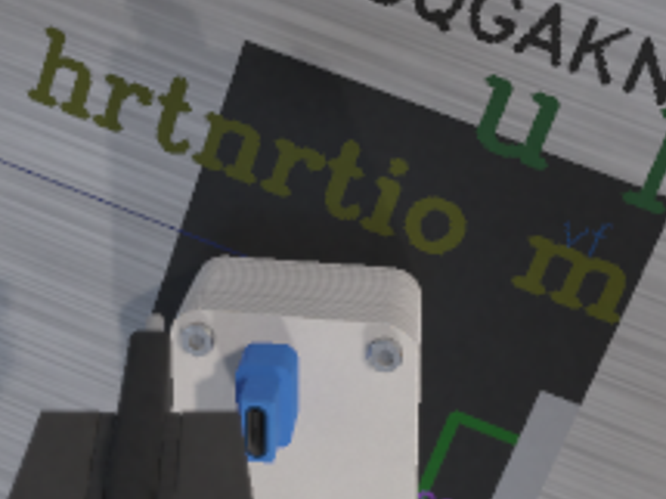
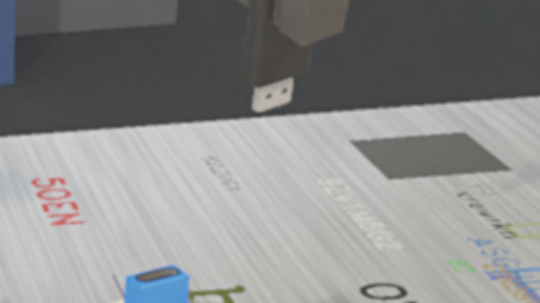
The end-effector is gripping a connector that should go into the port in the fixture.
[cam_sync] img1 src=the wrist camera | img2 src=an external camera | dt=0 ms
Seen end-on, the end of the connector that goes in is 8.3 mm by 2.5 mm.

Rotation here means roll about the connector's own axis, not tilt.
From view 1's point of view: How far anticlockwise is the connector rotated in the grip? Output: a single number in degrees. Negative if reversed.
0
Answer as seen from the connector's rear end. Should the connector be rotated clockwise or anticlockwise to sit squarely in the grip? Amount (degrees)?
0°
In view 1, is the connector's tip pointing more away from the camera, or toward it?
away
